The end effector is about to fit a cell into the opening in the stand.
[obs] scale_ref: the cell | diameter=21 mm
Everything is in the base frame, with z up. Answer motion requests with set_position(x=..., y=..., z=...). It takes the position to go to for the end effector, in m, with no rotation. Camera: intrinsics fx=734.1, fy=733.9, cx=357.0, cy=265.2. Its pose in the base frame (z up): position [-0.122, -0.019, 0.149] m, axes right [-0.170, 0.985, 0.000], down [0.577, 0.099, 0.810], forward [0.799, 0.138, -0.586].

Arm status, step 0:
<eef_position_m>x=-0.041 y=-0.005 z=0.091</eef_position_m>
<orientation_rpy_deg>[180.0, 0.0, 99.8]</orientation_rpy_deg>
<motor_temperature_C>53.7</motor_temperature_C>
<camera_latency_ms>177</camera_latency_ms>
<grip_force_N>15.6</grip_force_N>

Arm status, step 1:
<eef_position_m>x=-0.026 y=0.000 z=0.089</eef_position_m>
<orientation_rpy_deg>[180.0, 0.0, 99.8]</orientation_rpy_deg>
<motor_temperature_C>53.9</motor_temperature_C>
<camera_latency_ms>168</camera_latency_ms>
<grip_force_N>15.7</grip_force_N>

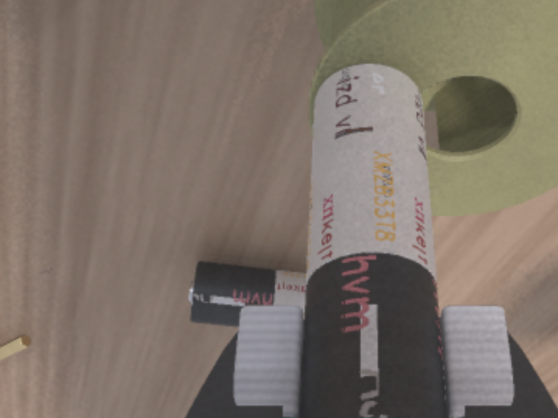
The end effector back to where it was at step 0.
set_position(x=-0.041, y=-0.005, z=0.091)
